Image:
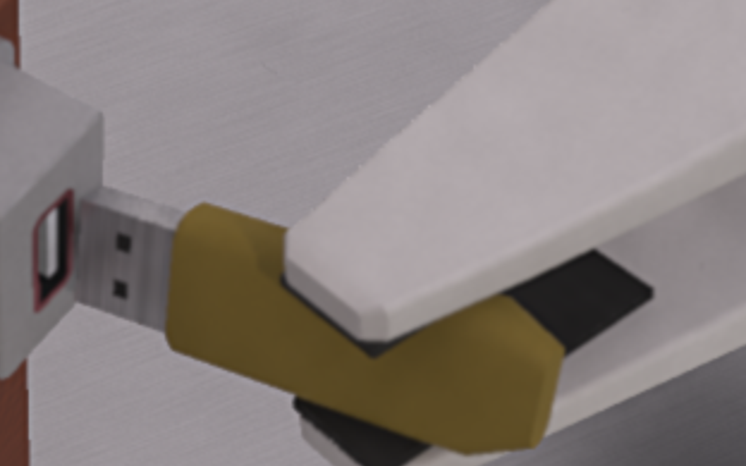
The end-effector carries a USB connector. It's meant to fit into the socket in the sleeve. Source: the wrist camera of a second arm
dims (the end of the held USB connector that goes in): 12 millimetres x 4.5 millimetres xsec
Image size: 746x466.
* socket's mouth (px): [53, 251]
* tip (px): [88, 243]
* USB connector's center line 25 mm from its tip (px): [297, 314]
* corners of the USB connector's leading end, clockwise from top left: [79, 197], [103, 184], [97, 287], [73, 302]
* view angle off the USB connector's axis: 61 degrees
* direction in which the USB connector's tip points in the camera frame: [-0.82, -0.34, 0.46]
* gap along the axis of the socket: 1.4 mm
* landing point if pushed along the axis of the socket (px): [78, 238]
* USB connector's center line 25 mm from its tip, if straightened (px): [290, 353]
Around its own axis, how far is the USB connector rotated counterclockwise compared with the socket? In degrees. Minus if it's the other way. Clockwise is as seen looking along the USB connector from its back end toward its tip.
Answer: -21
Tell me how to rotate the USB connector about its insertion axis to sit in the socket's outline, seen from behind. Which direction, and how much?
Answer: Counterclockwise, 21 degrees
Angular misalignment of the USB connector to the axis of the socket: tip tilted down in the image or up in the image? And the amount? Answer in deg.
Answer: down, 9 degrees
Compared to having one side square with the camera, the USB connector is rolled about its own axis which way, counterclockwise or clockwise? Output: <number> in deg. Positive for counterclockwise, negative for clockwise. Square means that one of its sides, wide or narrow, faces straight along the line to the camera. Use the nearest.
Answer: 29
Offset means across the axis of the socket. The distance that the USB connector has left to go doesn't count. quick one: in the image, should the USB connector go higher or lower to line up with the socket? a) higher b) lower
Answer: b
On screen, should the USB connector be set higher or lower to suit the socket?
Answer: lower
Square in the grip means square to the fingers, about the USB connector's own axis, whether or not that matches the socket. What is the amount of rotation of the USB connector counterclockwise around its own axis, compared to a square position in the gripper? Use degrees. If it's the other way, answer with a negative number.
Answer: -21
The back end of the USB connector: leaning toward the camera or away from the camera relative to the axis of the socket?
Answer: toward
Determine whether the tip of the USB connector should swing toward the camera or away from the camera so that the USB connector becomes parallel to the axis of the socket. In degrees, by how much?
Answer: toward, 8 degrees
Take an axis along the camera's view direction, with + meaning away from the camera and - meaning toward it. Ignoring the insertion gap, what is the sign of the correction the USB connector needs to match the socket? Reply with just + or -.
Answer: -
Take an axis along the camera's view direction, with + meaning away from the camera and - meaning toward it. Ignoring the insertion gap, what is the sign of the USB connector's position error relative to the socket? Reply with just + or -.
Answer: +
